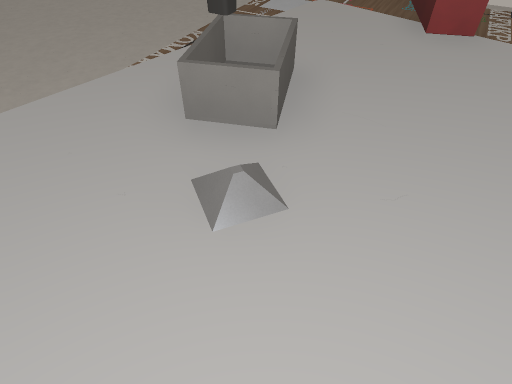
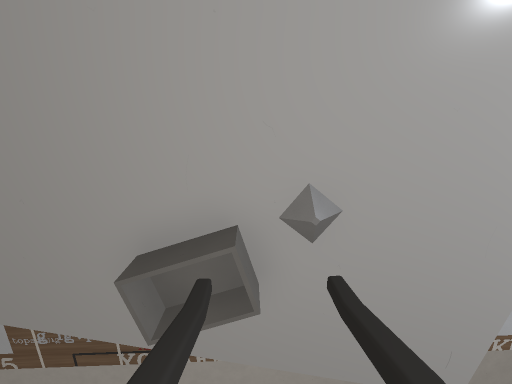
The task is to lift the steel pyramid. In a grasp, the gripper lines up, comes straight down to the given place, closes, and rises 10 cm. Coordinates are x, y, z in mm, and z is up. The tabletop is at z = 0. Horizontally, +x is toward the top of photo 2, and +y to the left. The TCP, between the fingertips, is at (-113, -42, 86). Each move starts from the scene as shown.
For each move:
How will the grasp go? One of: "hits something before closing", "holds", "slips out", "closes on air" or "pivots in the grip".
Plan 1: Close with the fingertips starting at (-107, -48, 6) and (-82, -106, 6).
slips out
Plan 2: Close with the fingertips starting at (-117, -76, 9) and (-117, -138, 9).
slips out
